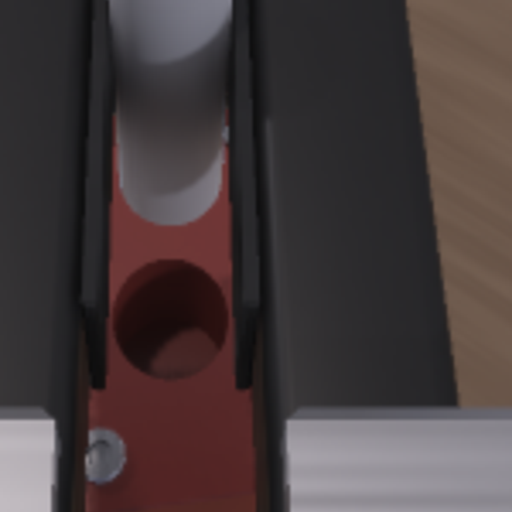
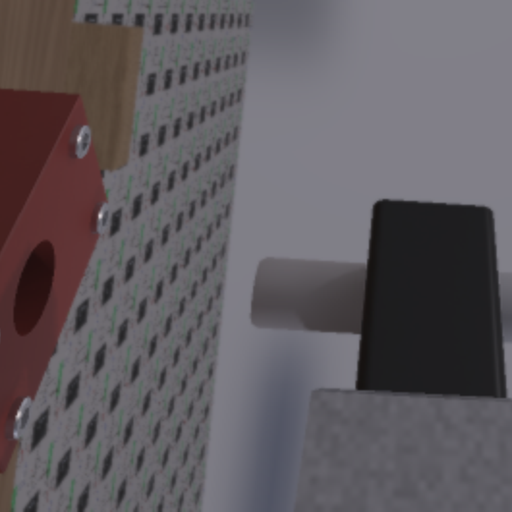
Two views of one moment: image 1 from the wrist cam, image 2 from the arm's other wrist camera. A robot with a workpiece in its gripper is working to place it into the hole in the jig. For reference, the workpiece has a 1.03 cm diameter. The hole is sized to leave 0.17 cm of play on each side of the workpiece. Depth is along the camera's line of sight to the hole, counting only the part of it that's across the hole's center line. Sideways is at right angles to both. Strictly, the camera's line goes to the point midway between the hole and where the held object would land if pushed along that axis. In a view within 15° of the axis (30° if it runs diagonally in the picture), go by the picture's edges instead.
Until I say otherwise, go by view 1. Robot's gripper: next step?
Shift the workpiece 1.6 mm closer to the camera. Then push it straight in.

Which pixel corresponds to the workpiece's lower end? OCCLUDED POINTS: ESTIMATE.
(170, 178)

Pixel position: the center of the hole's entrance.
(170, 317)

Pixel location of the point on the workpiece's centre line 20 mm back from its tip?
(170, 82)

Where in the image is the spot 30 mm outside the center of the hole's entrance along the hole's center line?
(170, 209)

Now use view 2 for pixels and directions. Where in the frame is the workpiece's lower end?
(256, 291)

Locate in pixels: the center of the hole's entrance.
(35, 286)

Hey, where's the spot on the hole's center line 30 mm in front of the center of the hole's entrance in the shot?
(230, 298)

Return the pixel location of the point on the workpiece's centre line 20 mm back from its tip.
(382, 299)

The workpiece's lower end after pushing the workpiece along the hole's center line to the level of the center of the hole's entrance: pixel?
(39, 278)

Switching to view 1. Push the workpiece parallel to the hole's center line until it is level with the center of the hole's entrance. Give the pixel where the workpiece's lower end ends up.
(170, 303)

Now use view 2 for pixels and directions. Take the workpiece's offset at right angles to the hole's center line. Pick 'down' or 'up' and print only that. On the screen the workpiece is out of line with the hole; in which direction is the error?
up

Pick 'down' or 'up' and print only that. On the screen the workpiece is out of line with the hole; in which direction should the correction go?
down
